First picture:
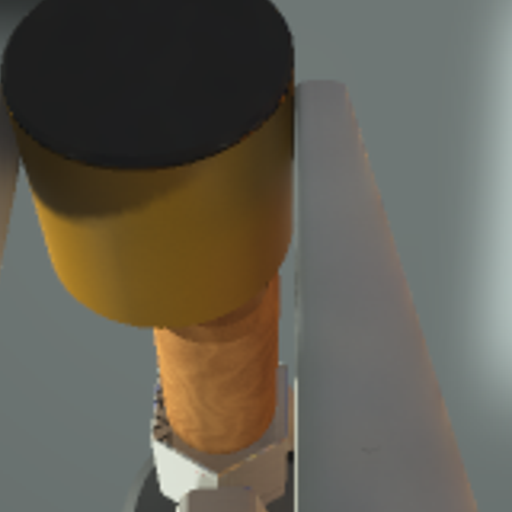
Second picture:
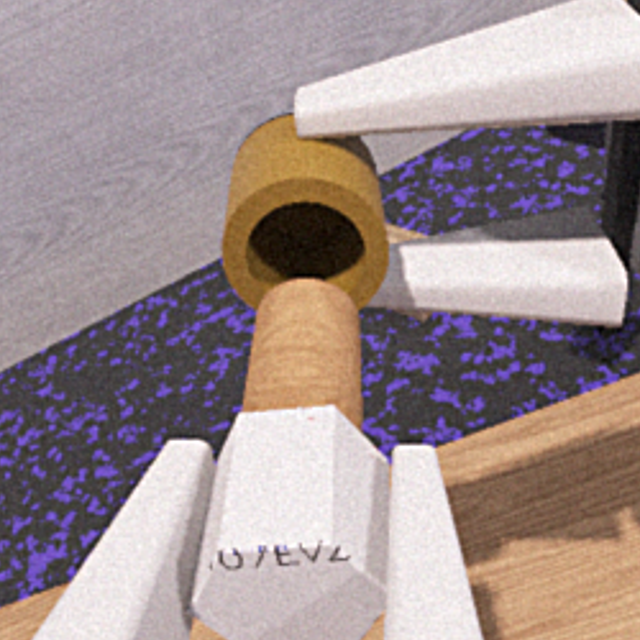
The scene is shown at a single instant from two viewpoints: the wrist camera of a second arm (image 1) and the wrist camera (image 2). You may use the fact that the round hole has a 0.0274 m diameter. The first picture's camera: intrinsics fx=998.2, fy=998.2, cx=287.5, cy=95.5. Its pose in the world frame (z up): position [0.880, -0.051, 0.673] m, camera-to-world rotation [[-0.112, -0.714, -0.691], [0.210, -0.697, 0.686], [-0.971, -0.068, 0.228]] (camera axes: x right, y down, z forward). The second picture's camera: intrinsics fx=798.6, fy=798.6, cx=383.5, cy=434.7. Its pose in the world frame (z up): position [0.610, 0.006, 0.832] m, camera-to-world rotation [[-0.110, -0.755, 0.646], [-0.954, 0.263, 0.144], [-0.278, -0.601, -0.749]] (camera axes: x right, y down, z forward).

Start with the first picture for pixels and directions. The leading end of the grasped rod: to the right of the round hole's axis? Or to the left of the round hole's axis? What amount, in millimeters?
5.8 mm right
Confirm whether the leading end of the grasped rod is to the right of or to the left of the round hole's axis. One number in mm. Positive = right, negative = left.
5.8
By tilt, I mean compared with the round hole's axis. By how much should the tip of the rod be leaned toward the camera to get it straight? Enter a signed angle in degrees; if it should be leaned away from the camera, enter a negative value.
-2.5°
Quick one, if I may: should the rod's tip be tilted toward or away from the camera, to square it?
Away
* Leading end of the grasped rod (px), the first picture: (213, 278)
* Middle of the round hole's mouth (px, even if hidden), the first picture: (171, 222)
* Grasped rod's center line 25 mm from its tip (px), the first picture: (218, 350)
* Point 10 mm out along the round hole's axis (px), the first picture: (176, 259)
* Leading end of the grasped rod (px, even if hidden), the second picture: (308, 319)
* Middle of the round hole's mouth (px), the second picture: (306, 257)
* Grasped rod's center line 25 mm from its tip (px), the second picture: (304, 391)
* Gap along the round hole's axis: 16.2 mm
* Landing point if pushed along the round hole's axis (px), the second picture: (308, 279)
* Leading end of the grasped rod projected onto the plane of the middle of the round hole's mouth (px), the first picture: (208, 219)
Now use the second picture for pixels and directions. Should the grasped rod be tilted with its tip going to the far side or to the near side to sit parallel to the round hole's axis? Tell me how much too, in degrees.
1.0 degrees to the near side
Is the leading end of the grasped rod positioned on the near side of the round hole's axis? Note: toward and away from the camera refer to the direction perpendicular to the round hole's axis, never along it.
No
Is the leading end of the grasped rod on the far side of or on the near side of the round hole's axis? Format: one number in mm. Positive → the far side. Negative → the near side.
5.8
